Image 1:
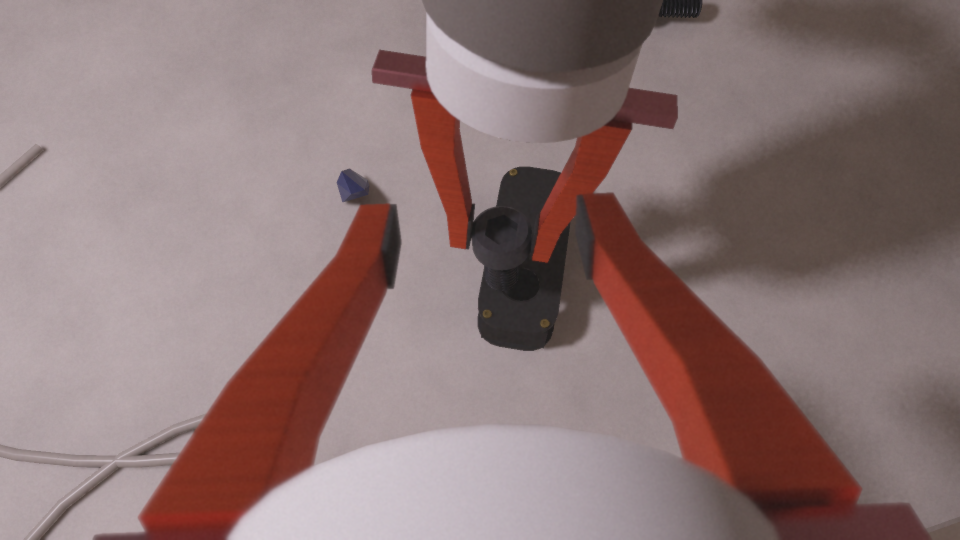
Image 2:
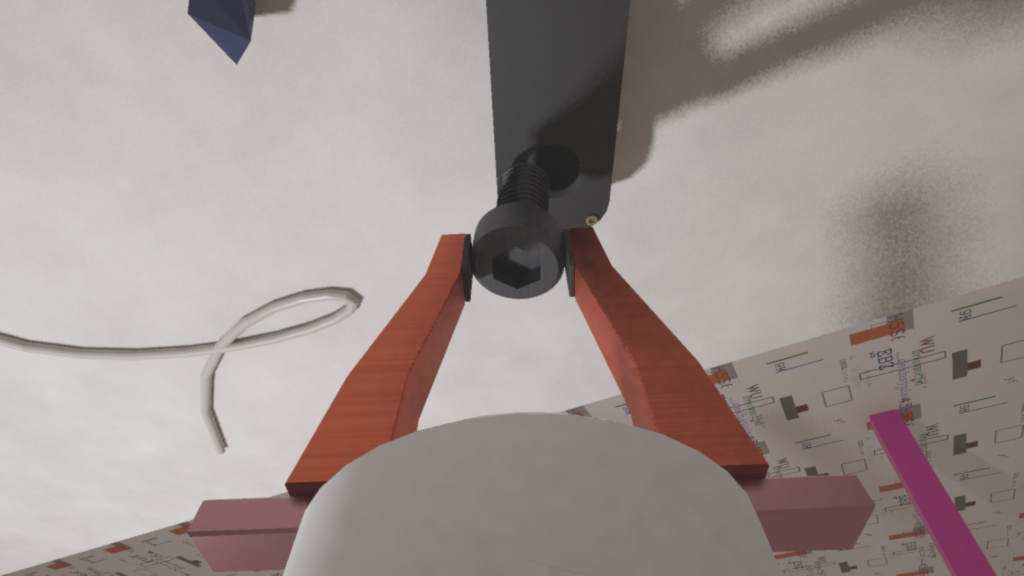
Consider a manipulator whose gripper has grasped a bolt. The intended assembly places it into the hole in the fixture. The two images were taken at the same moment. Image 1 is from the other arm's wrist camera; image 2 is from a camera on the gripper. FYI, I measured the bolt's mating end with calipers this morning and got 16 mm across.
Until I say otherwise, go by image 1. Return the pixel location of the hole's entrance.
(521, 282)
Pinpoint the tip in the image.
(501, 276)
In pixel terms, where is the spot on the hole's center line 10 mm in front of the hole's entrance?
(522, 272)
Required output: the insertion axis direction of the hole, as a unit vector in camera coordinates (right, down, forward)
[-0.01, 0.46, 0.89]
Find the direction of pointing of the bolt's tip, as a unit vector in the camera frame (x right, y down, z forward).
[0.03, 0.47, 0.88]
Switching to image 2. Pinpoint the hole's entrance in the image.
(553, 171)
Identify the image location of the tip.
(524, 183)
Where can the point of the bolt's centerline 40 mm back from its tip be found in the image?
(516, 264)
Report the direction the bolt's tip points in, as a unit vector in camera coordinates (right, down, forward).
[0.07, -0.67, 0.74]
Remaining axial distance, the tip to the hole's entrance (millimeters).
5 mm
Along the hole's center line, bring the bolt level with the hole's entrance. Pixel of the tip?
(524, 174)
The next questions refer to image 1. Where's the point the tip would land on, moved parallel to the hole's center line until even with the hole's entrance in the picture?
(501, 281)
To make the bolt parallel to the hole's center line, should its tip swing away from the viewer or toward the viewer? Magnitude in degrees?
0°
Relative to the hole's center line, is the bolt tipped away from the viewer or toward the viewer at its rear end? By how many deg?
0°
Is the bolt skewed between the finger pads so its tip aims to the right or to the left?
right
